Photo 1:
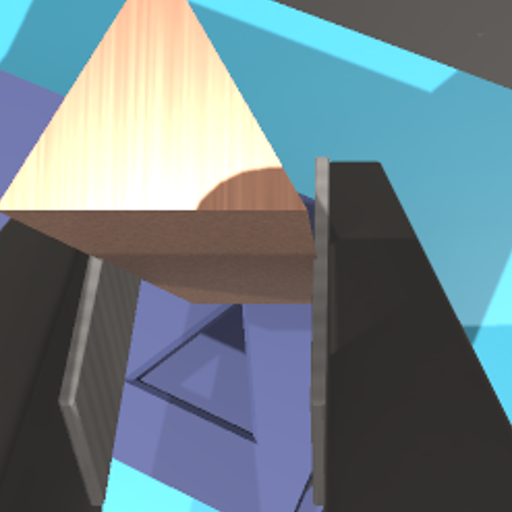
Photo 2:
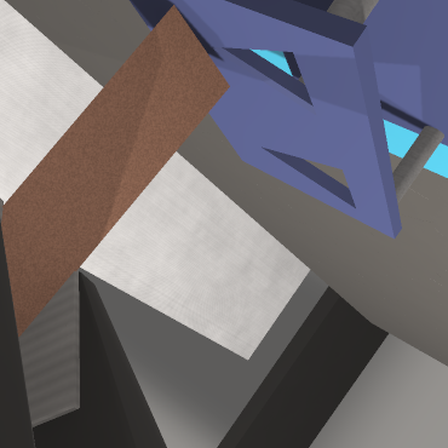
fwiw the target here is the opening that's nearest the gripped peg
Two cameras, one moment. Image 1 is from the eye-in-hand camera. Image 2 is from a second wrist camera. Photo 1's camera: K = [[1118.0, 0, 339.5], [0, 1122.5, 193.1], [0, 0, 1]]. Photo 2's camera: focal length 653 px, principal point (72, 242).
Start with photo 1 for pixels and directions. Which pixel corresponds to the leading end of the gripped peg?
(259, 264)
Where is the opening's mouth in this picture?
(207, 370)
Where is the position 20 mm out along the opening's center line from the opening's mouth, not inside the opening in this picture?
(163, 363)
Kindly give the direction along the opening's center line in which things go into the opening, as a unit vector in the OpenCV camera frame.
[0.16, 0.20, 0.97]
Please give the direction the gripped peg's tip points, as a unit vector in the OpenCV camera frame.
[0.00, 0.16, 0.99]
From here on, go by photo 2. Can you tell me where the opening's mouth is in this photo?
(271, 72)
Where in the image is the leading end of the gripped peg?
(183, 45)
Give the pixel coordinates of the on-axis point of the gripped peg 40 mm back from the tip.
(37, 219)
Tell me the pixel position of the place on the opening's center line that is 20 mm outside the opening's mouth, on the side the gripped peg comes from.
(202, 175)
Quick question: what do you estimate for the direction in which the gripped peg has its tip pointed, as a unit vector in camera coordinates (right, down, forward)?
[0.64, -0.77, 0.07]
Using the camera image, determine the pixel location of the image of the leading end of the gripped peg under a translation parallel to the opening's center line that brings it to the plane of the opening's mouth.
(189, 36)
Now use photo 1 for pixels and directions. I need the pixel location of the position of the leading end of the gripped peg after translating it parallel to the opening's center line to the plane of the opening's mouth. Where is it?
(262, 266)
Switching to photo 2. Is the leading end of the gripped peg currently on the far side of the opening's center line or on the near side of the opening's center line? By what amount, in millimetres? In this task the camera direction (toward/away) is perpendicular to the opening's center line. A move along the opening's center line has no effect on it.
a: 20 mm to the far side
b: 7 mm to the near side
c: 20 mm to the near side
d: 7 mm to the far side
d
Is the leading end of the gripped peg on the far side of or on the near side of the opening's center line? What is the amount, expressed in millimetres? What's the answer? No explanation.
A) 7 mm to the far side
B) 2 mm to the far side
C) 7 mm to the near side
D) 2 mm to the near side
A
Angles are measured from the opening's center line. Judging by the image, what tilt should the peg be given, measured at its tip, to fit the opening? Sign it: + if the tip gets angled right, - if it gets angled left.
-6°
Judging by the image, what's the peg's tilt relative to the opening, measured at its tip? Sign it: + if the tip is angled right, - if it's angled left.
6°
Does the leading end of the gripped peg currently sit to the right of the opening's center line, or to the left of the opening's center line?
left
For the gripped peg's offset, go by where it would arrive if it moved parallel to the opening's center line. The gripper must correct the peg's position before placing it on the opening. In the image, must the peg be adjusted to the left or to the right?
To the right
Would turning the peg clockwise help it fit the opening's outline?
Yes.
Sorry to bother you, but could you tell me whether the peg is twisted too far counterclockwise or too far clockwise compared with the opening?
Counterclockwise
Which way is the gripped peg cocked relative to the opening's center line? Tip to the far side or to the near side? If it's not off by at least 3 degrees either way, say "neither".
far side
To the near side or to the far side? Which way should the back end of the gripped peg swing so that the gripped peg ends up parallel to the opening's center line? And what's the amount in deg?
far side, 7 degrees
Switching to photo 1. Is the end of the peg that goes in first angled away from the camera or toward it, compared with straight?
away
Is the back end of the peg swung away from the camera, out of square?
No
